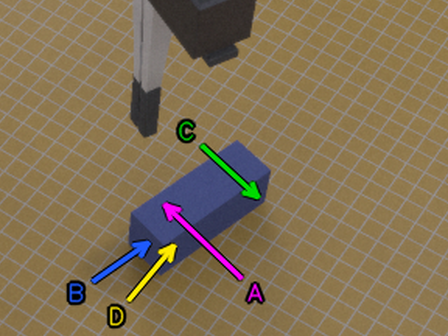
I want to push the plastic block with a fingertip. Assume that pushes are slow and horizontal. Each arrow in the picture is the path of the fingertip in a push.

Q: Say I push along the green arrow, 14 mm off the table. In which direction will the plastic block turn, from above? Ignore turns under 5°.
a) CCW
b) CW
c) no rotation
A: b
